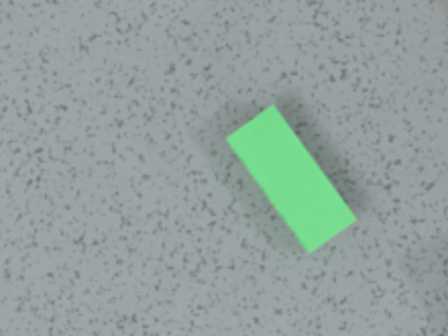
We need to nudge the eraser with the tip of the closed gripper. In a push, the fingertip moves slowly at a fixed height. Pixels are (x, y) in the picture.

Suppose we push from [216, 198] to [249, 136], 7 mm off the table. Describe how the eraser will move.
It slides, and turns clockwise by about 35° (seen from above).
